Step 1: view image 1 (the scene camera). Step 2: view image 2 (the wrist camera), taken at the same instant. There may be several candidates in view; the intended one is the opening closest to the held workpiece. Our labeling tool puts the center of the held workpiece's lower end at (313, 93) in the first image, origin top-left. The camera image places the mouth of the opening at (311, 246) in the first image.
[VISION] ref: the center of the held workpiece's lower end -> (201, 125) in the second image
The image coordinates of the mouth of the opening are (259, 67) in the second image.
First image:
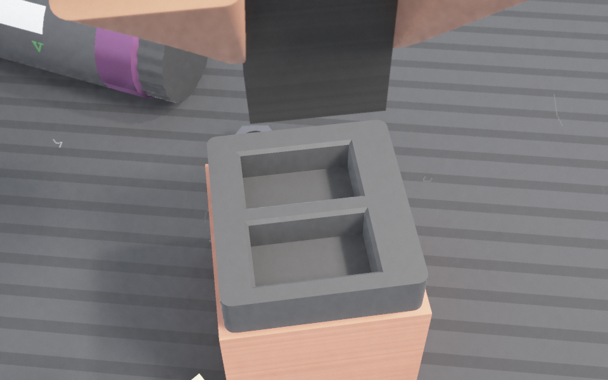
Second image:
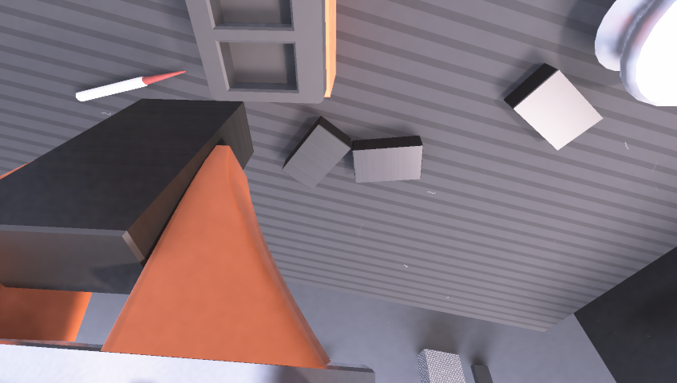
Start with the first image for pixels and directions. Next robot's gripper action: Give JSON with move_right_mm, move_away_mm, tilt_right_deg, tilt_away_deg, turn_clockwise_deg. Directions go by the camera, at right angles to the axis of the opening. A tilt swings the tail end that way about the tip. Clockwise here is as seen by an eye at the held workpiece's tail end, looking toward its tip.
{"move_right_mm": -0.1, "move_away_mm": 1.3, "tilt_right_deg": 0, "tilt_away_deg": 0, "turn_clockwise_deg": 0}
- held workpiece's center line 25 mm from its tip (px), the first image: (314, 8)
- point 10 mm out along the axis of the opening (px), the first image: (311, 226)
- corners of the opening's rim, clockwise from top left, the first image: (248, 223), (364, 210), (378, 269), (255, 284)
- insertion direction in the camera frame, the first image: [0.00, 0.63, 0.78]
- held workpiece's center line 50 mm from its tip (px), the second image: (80, 241)
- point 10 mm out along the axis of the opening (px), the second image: (253, 73)
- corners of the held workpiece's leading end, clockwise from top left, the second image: (145, 99), (242, 102), (252, 149), (165, 146)
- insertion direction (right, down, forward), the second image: [0.06, -0.62, 0.79]
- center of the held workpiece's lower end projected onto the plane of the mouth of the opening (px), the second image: (259, 70)
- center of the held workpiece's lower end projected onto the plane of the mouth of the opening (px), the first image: (312, 249)
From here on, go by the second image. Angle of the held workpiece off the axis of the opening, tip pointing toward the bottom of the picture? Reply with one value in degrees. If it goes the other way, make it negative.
0
